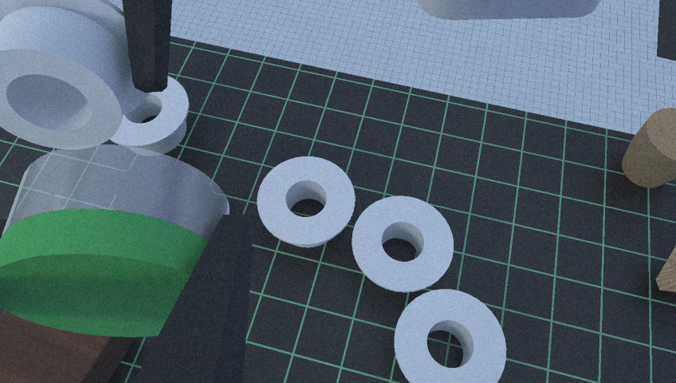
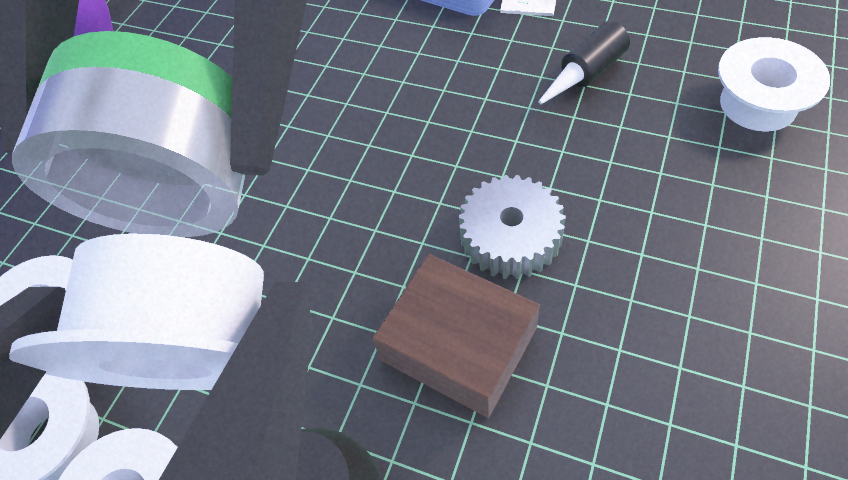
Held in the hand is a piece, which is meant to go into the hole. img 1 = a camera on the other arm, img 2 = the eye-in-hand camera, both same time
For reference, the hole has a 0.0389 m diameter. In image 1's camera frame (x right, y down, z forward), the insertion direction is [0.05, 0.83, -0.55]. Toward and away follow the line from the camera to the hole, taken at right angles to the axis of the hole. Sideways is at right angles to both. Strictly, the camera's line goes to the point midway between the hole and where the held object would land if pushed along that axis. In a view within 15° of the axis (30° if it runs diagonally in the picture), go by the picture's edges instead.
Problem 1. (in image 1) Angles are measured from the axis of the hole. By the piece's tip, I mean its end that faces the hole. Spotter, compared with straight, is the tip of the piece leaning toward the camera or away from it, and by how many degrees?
Toward the camera, 4°
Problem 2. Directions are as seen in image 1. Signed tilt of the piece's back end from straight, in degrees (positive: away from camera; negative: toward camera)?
+4°
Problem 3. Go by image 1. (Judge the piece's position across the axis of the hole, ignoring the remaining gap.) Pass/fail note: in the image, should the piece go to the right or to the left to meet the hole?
To the right
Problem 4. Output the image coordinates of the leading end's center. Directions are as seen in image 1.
(49, 104)
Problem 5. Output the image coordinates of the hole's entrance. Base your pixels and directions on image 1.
(131, 204)
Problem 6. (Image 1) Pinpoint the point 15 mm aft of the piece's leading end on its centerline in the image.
(62, 69)
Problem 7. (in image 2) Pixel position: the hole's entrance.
(131, 191)
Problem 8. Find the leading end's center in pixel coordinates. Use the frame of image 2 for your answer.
(173, 267)
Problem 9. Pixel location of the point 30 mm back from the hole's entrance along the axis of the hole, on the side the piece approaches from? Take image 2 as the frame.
(99, 303)
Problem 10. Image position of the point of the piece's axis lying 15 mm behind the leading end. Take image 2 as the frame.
(162, 336)
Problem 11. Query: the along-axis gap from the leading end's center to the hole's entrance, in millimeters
26.4
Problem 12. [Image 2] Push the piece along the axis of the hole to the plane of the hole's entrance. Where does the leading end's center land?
(198, 163)
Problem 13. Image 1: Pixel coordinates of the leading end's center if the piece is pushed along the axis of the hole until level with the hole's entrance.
(22, 181)
